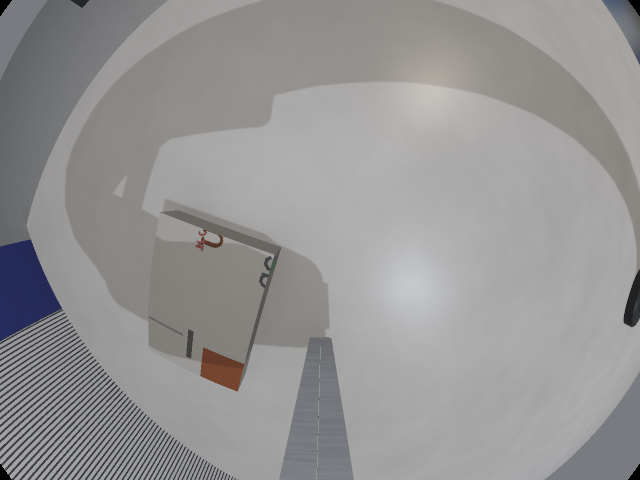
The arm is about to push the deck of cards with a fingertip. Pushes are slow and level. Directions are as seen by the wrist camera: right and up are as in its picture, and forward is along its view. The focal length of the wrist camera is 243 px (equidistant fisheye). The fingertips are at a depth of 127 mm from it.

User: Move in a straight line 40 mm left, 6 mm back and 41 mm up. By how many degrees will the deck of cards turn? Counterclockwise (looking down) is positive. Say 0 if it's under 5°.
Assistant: 22

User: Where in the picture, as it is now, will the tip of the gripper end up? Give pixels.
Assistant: (244, 273)

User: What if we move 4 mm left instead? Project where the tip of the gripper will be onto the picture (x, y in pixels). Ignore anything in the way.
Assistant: (312, 344)

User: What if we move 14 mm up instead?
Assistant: (320, 320)
